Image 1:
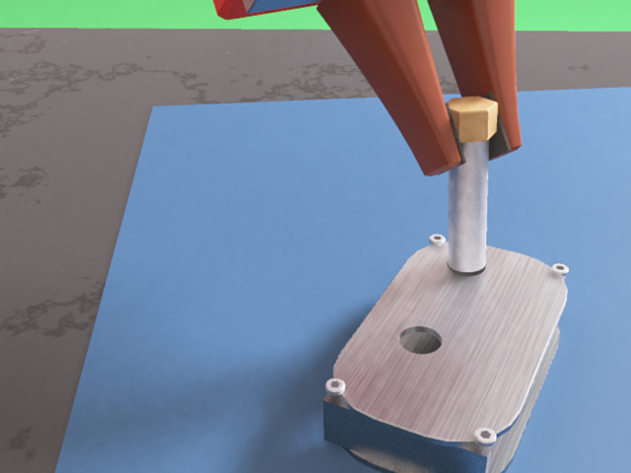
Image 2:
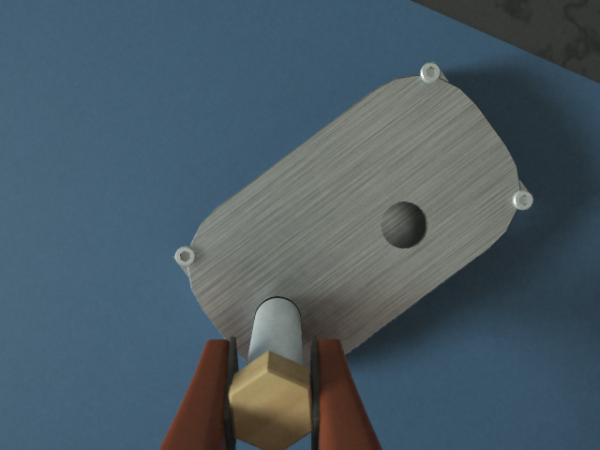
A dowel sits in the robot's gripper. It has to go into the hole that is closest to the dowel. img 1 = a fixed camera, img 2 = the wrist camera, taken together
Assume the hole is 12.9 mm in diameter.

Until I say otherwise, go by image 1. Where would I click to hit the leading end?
[466, 263]
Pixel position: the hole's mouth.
[466, 265]
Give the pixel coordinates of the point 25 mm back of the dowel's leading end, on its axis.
[467, 194]
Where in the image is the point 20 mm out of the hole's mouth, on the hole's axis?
[471, 214]
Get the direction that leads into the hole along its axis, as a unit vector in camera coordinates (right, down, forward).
[0.02, 0.84, 0.54]
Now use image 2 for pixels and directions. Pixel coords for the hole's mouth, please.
[277, 319]
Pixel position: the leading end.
[277, 320]
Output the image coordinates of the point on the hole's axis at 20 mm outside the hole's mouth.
[276, 335]
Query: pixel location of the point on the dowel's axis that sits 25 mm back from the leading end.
[275, 353]
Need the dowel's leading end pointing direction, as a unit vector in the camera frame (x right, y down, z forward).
[-0.02, -0.16, 0.99]
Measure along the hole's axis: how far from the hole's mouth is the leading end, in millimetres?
1 mm
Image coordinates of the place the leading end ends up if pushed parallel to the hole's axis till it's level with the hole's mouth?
[277, 319]
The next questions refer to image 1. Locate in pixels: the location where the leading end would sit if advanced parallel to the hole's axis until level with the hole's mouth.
[466, 265]
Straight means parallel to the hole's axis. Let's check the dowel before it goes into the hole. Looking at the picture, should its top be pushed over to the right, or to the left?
Right
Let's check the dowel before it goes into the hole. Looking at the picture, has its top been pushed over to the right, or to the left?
Left
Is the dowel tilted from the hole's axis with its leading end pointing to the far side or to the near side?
near side
